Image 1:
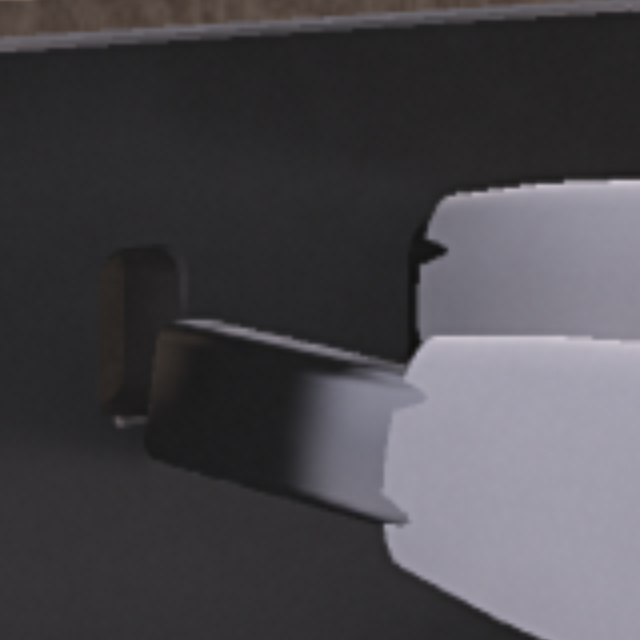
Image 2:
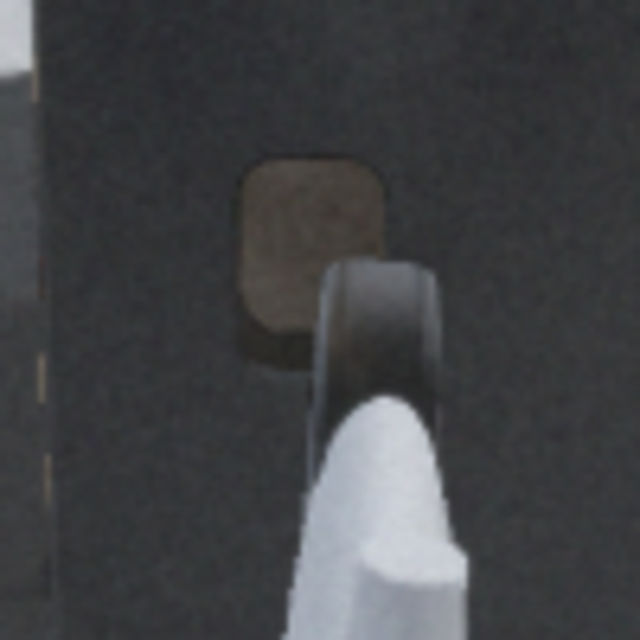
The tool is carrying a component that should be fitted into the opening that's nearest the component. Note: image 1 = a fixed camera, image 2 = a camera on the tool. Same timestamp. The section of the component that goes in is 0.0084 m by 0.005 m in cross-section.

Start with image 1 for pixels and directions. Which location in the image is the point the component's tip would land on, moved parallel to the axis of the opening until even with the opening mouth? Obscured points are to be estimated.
(176, 390)
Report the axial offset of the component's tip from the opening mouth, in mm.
0 mm
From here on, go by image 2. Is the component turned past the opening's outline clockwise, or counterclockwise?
clockwise
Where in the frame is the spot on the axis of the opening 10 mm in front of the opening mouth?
(311, 351)
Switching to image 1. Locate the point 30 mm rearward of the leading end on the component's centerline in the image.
(578, 492)
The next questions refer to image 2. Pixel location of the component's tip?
(372, 347)
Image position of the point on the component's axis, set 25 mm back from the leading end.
(370, 608)
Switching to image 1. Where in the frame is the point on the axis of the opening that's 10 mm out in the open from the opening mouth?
(265, 354)
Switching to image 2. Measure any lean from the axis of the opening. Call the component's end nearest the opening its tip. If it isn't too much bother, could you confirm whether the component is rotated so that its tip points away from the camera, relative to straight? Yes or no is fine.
No
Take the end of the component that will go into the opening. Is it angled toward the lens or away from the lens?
Toward the lens
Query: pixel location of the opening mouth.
(312, 268)
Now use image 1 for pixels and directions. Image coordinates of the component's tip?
(181, 390)
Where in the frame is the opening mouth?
(143, 334)
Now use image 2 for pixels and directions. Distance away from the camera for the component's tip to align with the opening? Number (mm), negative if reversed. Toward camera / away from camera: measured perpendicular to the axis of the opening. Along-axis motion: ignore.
-3
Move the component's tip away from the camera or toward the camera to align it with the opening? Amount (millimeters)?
Toward, 3 mm
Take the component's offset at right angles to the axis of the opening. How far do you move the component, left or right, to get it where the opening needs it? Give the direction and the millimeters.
3 mm left
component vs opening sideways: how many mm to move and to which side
3 mm, left
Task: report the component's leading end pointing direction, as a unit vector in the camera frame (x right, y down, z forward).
[0.02, -0.46, 0.89]
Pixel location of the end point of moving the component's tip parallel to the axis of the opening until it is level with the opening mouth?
(372, 344)
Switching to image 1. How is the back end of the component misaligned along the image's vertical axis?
Tilted down
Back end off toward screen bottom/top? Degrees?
Toward screen bottom, 3°
